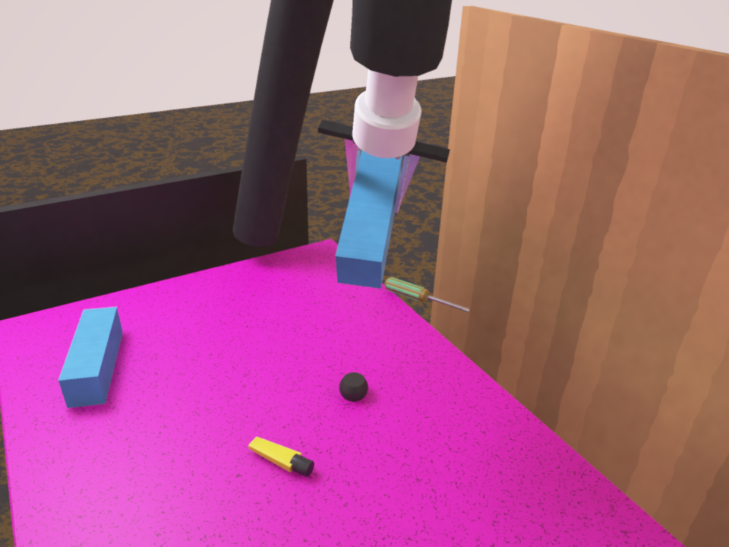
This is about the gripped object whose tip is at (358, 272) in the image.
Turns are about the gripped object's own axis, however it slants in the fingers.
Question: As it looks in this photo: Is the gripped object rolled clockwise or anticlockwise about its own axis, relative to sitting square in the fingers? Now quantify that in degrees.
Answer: anticlockwise, 5 degrees
